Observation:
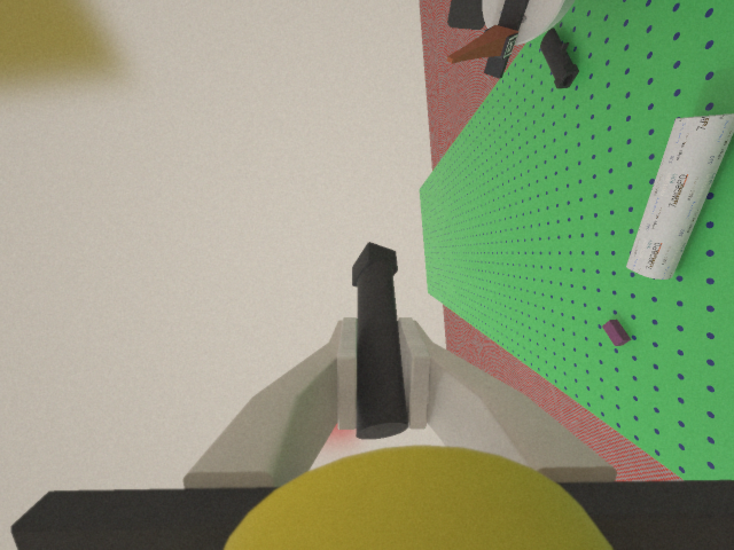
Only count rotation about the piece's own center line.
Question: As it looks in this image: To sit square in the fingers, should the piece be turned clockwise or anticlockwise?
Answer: Anticlockwise

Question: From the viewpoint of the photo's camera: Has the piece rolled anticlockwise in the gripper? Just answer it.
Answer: No
